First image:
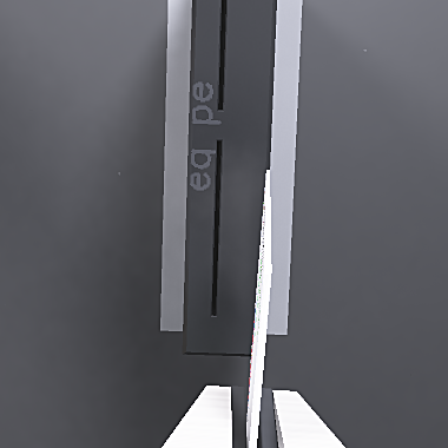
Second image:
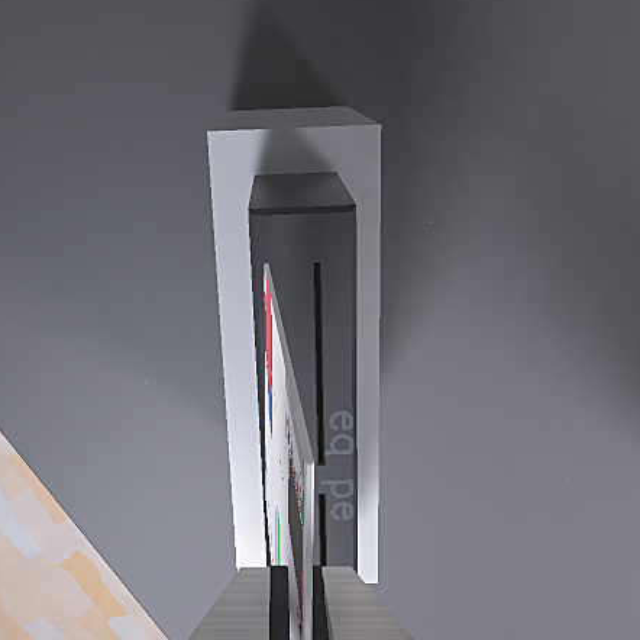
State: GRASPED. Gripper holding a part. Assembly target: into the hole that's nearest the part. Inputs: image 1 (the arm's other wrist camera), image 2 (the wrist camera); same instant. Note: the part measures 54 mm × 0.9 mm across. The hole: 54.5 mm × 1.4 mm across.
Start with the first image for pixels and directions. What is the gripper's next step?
Tilt the part's tail end 3.5° to the right and 2.9° toward the top of the picture, pivoting on its tip. Twist it 2.2° anticlockwise, as seen from its tail end. Shift the part 12.4 mm to the left and 6.5 mm toward the top of the picture. Then push it straight in.

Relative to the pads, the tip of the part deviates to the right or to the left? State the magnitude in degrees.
3.5° right
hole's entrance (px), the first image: [216, 229]
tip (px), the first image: [259, 268]
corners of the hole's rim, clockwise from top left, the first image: [217, 143], [221, 144], [216, 313], [211, 313]
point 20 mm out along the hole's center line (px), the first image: [214, 243]
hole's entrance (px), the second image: [319, 368]
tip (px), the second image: [266, 384]
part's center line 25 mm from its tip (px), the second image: [273, 435]
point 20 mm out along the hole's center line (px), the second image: [324, 405]
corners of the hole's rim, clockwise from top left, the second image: [314, 266], [320, 266], [324, 461], [318, 461]
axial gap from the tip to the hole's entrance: 21.2 mm
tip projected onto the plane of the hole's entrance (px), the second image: [267, 348]
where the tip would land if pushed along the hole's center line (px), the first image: [256, 250]

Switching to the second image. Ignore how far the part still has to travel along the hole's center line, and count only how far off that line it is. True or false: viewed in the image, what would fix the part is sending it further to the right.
True

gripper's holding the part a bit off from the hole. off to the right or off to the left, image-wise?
to the left
